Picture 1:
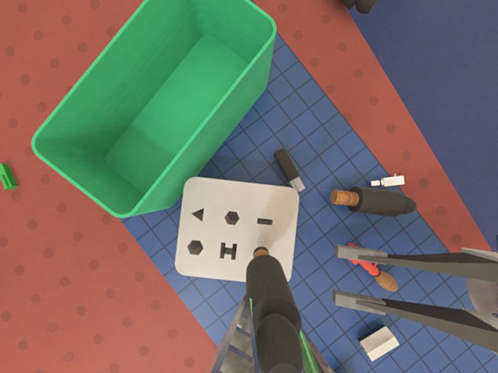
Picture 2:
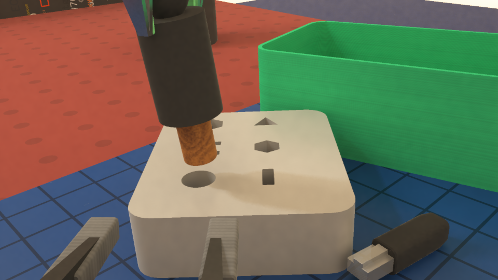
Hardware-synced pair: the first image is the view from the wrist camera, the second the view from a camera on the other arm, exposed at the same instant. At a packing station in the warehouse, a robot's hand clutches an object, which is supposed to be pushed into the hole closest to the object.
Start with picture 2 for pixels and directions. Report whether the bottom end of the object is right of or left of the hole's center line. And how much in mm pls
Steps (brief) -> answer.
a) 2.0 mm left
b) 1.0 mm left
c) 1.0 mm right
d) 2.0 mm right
Tip at (200,157), hole at (198,178)
Gap along the axis ≈ 10.5 mm
Pushed straight in, it lands at (202,178)
Its miss has a component of 4.4 px right
Scale that way ≈ 2.18 px/mm
Offset = 4.4 / 2.18 = 2.0 mm
=> d
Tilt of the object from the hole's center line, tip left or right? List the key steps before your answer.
Tip at (200,157)
50 mm back along its center line: (177,50)
If it were straight, that would be at (190,48)
The difference has a component of 13.4 px left
At about 2.47 px/mm, that's 13.4 / 2.47 = 5.4 mm
Its back end leans asin(5.4 / 50) = 6° that way, so its tip points right
=> right
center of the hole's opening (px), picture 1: (261,254)
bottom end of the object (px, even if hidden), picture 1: (261,257)
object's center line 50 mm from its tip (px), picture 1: (269,301)
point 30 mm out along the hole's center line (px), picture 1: (264,270)
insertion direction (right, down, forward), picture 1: [-0.01, 0.02, 1.00]
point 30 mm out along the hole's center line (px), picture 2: (192,118)
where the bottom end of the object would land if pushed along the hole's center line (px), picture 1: (260,252)
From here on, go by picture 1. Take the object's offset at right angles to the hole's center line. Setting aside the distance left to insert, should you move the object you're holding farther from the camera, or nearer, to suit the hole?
Farther
